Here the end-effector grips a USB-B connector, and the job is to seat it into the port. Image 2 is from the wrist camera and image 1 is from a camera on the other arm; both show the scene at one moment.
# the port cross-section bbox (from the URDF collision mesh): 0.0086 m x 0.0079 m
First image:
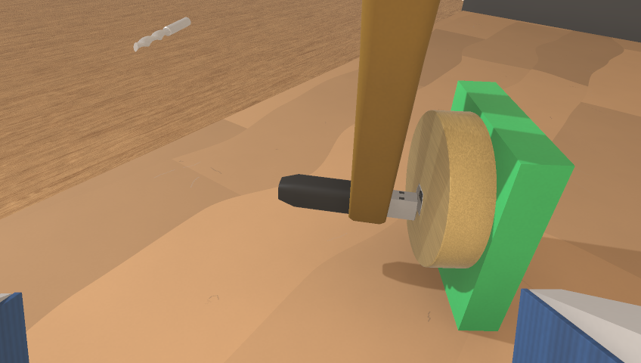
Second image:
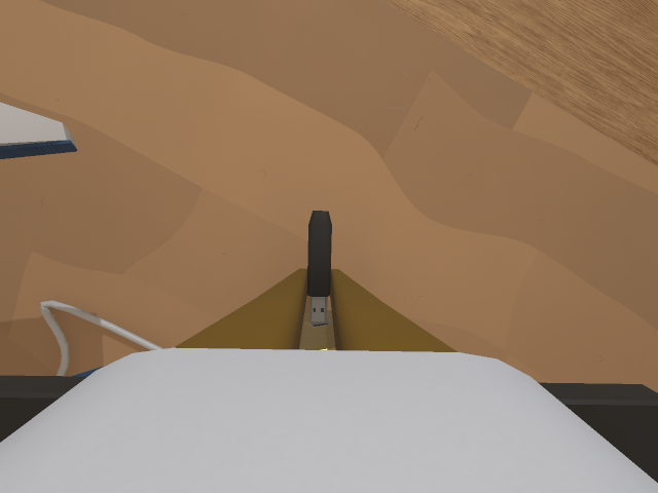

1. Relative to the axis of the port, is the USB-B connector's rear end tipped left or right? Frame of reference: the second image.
right

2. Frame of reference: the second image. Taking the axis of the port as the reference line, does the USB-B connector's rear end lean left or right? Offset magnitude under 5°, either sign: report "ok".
right

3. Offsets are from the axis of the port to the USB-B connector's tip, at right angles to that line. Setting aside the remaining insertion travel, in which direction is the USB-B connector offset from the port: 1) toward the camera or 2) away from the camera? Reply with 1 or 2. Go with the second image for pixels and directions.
2

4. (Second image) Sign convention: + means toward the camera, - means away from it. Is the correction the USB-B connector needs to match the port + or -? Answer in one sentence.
The correction is +.

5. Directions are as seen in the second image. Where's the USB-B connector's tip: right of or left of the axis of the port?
left
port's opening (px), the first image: (418, 198)
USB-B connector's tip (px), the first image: (416, 205)
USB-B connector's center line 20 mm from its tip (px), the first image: (360, 198)
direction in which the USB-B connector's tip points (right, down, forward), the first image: [0.99, 0.12, -0.09]
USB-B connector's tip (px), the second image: (318, 320)
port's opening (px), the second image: (320, 323)
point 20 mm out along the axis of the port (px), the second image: (314, 279)
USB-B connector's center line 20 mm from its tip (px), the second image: (319, 276)
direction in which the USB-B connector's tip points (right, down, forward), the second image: [-0.03, 0.99, 0.10]
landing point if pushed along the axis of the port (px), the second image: (318, 321)
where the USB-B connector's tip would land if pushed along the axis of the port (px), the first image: (418, 205)
